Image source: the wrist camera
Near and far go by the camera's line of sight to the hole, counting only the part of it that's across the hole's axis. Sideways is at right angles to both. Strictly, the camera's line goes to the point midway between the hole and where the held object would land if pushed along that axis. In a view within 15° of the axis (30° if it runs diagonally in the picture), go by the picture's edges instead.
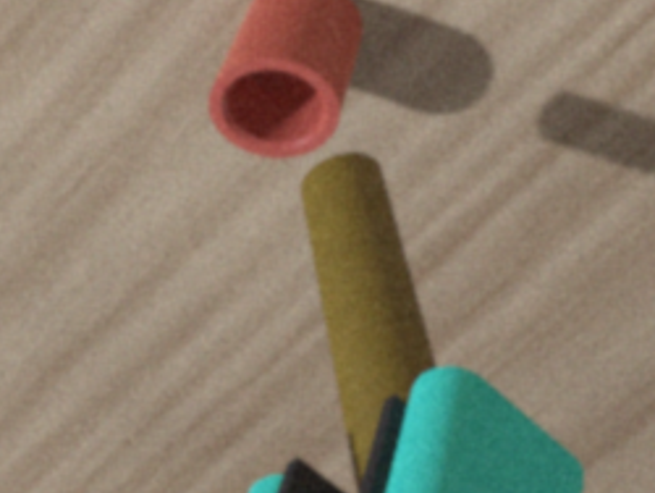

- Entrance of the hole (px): [274, 110]
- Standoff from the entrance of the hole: 9 mm
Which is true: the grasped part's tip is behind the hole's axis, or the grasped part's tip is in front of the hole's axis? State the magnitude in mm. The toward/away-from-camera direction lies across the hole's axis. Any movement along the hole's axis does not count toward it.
2 mm behind
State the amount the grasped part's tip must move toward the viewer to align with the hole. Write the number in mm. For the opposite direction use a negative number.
2
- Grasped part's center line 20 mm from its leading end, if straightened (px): [314, 293]
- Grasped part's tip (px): [341, 181]
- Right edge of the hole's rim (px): [321, 120]
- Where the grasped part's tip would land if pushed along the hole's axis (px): [352, 138]
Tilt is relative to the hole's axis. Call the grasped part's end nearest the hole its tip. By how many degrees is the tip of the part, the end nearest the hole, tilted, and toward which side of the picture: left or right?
20° to the left
